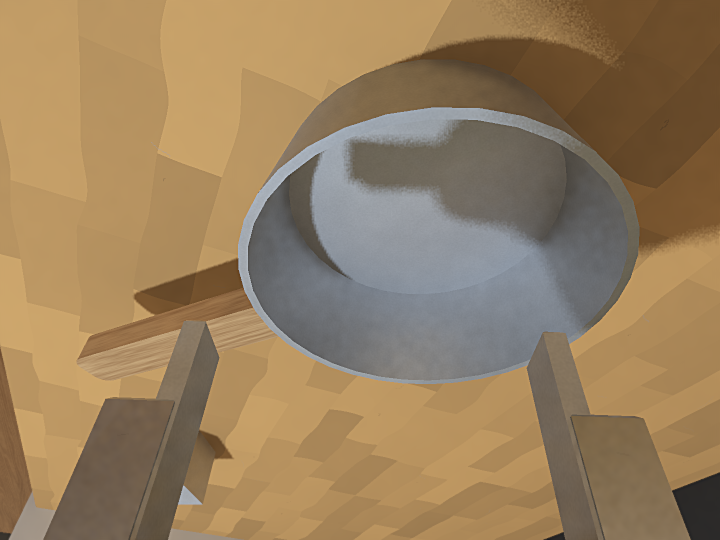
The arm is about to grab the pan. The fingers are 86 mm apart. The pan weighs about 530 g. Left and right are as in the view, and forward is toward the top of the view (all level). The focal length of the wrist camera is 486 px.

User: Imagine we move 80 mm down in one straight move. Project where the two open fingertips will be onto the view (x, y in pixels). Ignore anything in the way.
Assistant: [265, 166] and [490, 171]

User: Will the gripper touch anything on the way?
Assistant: Yes.

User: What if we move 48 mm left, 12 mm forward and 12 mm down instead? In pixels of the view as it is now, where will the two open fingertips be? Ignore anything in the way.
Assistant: [42, 268] and [356, 277]

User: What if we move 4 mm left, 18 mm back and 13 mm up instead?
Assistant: [203, 410] and [512, 422]

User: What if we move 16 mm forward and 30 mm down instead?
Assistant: [227, 219] and [526, 226]

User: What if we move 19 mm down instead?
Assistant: [229, 286] and [520, 294]

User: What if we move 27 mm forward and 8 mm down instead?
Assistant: [197, 246] and [556, 256]

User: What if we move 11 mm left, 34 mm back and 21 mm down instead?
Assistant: [219, 343] and [464, 351]
